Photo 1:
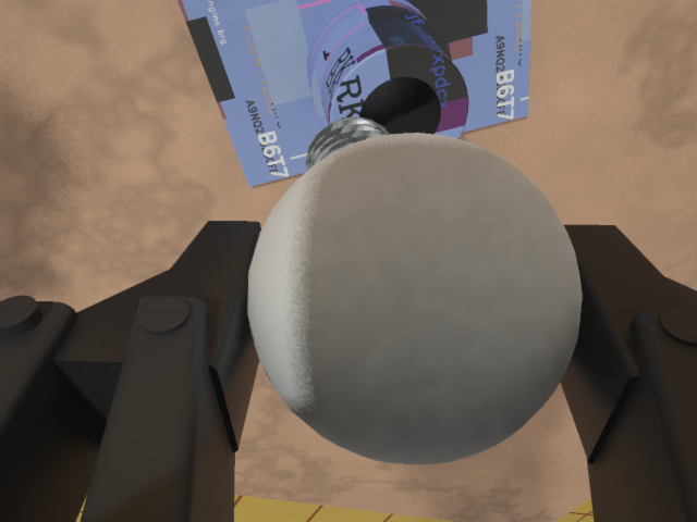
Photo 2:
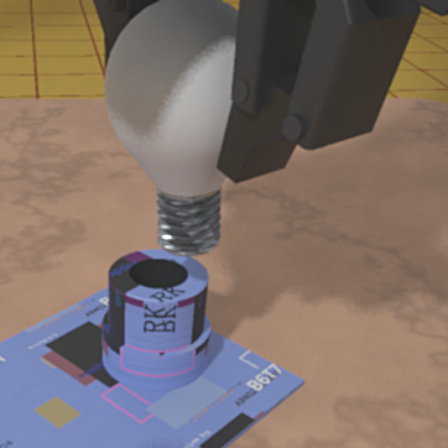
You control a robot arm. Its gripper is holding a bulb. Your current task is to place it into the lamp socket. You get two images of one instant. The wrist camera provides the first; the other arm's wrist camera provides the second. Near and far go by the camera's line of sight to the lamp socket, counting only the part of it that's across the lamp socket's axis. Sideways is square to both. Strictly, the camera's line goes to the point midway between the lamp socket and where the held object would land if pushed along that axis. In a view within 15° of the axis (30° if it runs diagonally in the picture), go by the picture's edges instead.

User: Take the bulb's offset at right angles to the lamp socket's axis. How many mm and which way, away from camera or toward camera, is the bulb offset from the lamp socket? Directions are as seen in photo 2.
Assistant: 10.3 mm toward the camera.
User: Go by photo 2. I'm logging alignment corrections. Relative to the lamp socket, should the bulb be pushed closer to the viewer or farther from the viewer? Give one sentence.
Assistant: It should be pushed farther from the viewer.
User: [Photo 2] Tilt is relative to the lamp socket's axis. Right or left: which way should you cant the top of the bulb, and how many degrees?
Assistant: Right, 4 degrees
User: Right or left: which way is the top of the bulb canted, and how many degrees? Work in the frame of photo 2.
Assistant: Left, 4 degrees
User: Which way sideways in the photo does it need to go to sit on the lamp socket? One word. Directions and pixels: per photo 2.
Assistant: left
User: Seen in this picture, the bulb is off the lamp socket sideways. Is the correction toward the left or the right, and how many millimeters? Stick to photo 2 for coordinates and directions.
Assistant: Toward the left, 7.9 mm
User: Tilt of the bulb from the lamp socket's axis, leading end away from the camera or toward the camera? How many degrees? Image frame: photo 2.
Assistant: Away, 1°
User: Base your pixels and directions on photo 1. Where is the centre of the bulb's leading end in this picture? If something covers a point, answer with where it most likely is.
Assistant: (350, 159)
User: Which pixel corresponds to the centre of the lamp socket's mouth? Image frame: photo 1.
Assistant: (400, 118)
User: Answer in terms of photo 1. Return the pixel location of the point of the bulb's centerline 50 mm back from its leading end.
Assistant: (435, 358)
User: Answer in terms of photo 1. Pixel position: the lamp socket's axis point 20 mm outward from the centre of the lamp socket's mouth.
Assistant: (425, 165)
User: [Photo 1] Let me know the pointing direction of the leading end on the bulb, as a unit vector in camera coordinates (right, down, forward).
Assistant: [-0.17, -0.58, 0.80]
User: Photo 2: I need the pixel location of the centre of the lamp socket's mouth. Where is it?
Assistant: (158, 273)
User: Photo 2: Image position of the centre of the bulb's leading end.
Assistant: (188, 241)
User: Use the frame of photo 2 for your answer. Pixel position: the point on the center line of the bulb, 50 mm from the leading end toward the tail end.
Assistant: (188, 40)
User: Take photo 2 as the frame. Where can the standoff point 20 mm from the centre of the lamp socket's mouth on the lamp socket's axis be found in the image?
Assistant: (161, 210)
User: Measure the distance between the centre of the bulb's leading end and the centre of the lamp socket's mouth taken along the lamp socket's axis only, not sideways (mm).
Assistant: 16.3 mm
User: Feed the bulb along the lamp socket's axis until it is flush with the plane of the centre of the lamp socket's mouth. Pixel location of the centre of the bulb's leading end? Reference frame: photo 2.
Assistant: (185, 293)
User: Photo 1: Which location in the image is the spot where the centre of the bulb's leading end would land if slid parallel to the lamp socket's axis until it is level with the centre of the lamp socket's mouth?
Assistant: (338, 121)
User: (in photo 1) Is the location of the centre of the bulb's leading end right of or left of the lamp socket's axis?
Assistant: Left
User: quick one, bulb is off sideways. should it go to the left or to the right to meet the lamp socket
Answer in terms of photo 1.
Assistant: to the right
